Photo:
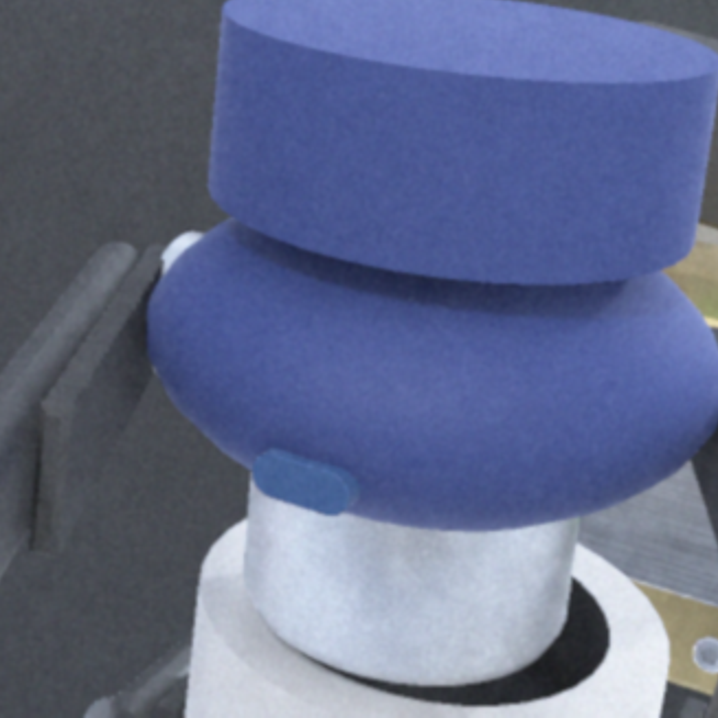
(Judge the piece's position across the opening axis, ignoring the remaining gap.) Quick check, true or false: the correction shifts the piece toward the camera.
False
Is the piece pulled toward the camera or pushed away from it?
pulled
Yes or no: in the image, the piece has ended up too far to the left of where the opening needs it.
Yes
